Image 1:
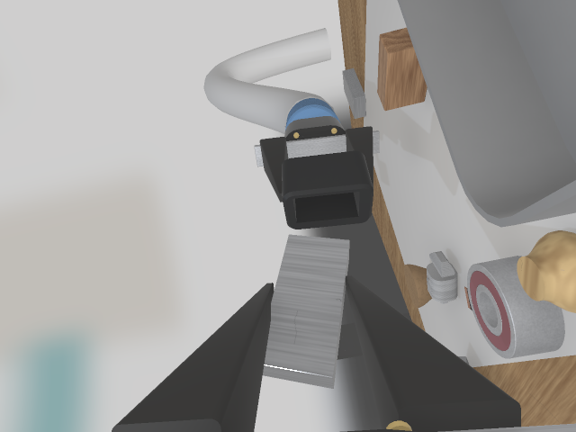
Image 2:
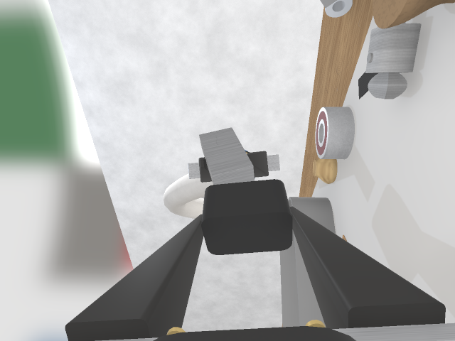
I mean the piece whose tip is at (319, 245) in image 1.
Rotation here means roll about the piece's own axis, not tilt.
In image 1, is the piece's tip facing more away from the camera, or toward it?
away
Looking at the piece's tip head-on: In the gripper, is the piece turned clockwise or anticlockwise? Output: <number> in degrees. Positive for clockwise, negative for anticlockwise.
0.0
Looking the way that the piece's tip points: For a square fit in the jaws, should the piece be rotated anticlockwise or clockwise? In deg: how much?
0.0 degrees
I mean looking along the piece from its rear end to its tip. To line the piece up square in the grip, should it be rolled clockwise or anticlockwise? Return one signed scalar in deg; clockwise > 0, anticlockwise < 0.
0.0
